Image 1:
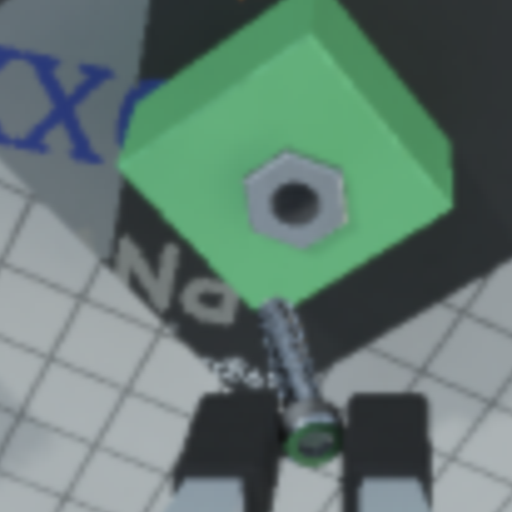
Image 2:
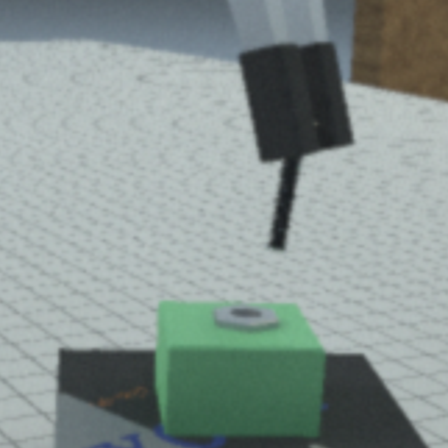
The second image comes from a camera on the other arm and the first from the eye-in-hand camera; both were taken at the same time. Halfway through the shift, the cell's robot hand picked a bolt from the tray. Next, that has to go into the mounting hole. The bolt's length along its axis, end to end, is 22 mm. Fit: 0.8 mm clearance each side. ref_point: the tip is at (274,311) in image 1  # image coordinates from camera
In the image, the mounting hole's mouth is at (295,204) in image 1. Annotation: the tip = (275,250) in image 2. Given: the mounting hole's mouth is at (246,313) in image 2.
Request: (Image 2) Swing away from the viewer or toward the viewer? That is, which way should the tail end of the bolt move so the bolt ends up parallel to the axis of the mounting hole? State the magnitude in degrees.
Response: 12° toward
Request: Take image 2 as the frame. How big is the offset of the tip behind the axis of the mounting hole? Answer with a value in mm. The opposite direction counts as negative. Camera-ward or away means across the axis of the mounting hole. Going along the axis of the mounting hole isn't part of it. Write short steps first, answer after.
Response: Image 2: tip at (275,250), mounting hole at (246,313)
Image 1: tip at (274,311), mounting hole at (295,204)
Let g be the gap along the axis, d the offset away from image 2's camera, and s the offset to the right in image 2
s ≈ 4.3 mm
In image 2 it looks 10.6 mm out along the axis: 0.96 g + 0.28 d = 10.6
In image 1 it looks -0.8 mm across the axis (right is positive): 0.82 d + 0.57 s = -0.8
Solving: g = 12.2 mm, d = -4.0 mm
Final answer: -4.0
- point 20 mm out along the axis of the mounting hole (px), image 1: (283,309)
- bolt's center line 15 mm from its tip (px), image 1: (301,399)
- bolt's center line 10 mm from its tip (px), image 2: (286,190)
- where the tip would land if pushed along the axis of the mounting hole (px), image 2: (271,321)
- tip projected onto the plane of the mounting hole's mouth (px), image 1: (282,248)
